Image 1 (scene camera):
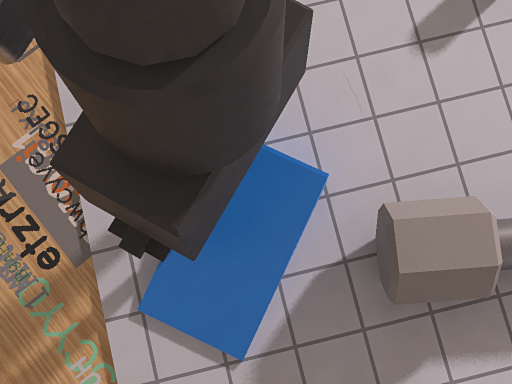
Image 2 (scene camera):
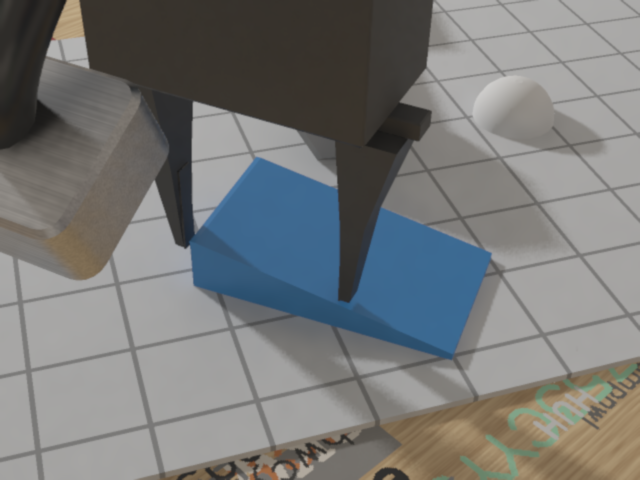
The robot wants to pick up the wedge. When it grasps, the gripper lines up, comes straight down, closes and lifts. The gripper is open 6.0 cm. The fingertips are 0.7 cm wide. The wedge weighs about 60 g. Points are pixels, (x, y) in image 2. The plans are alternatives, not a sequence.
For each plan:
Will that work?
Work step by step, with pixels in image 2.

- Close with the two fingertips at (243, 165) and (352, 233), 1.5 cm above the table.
Way in: clear.
The fingers overlap it by 0.6 cm from their tips.
They meet a corner or a slope.
That's too steep for friction to hold.
Answer: No.

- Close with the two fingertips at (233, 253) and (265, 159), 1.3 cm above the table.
Way in: a finger hits the wedge at (224, 239).
Answer: No.
